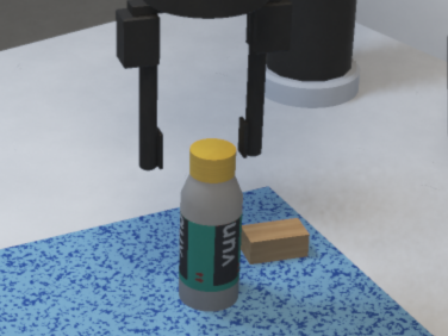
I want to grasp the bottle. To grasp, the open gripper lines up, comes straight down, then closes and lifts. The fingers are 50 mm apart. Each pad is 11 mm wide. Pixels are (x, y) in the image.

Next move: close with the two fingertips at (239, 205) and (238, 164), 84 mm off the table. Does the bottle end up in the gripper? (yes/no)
no
